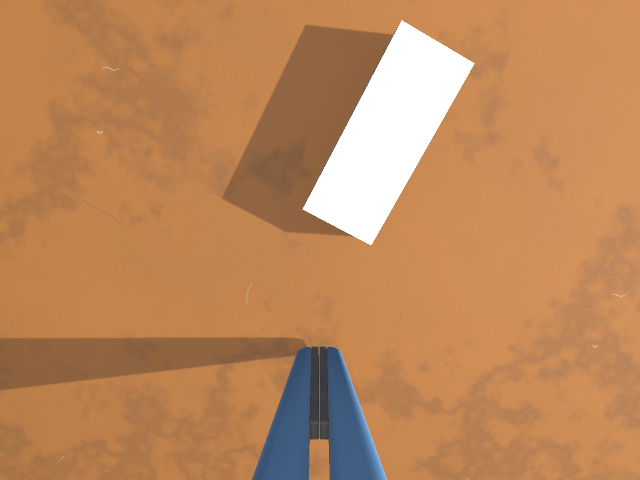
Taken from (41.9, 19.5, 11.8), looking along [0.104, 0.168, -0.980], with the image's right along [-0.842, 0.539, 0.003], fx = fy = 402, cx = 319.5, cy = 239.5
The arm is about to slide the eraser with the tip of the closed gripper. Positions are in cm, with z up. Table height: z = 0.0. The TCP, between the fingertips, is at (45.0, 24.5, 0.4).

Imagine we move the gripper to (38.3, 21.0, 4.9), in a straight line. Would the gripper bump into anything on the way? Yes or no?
No
